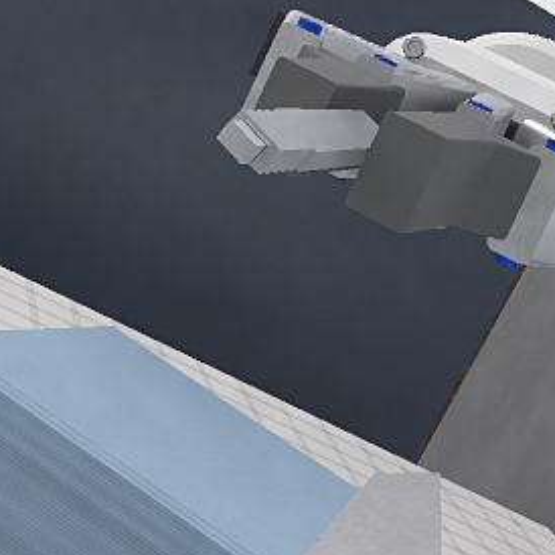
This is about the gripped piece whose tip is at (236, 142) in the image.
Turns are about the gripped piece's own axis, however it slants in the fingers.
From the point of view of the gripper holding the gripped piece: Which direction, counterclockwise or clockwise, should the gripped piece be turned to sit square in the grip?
clockwise

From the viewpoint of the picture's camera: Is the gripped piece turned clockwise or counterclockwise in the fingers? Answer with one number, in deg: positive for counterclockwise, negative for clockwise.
-19

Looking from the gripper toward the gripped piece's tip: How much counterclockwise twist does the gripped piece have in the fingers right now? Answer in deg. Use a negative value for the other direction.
19
